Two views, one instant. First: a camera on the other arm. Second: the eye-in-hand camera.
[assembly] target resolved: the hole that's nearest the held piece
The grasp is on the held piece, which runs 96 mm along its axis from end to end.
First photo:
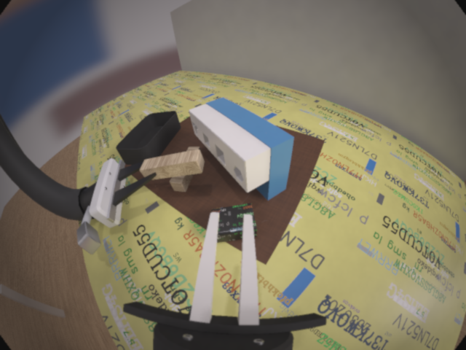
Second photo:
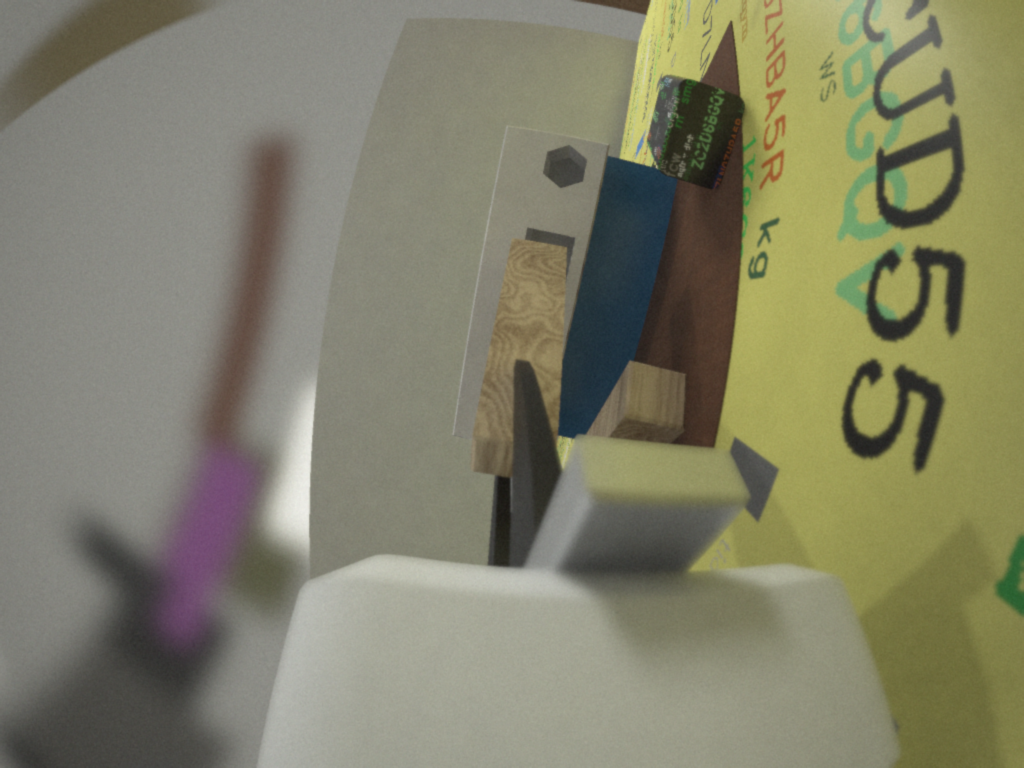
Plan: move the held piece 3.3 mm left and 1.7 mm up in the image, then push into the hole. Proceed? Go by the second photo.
No. That move goes the wrong way. Swing the held piece's rear end 34° up in the image, pivoting on its tip. Shift the held piece 3.3 mm right and 1.7 mm up in the image. Then slide it straight in.
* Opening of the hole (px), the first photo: [220, 154]
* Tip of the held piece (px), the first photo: [201, 161]
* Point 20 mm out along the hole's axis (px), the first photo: [207, 160]
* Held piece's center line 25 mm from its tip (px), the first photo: [184, 163]
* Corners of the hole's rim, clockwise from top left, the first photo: [214, 143], [223, 152], [225, 166], [217, 157]
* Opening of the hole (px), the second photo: [546, 256]
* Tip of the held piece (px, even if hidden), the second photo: [535, 262]
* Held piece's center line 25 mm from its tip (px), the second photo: [530, 299]
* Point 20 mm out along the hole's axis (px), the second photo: [544, 257]
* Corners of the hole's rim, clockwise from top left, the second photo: [527, 227], [576, 237], [565, 285], [517, 274]
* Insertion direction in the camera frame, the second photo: [0.13, -0.34, 0.93]
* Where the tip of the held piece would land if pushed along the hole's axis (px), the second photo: [540, 259]
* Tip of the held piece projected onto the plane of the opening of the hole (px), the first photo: [219, 152]
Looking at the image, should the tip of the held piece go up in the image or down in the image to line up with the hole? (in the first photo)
Down
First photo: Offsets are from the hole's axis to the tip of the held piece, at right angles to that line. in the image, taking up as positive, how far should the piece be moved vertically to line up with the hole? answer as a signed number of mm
-3.7 mm
